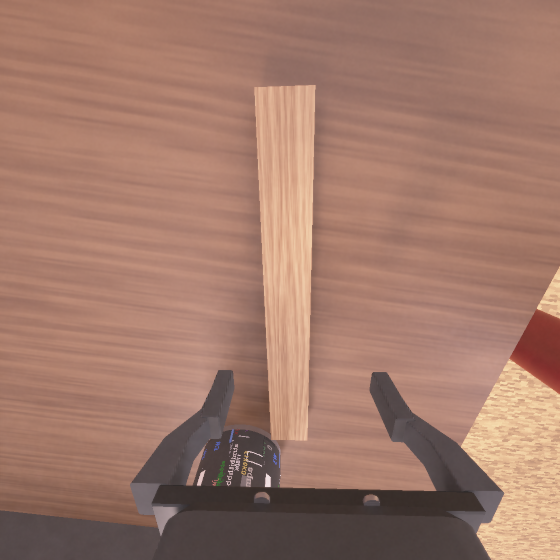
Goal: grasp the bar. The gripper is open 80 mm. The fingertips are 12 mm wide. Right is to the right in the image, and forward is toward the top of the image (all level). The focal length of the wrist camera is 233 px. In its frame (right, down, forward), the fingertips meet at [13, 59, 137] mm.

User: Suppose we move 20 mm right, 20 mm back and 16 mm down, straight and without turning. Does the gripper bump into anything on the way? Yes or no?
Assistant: No

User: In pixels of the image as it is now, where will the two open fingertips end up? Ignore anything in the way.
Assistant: [270, 386] and [388, 388]
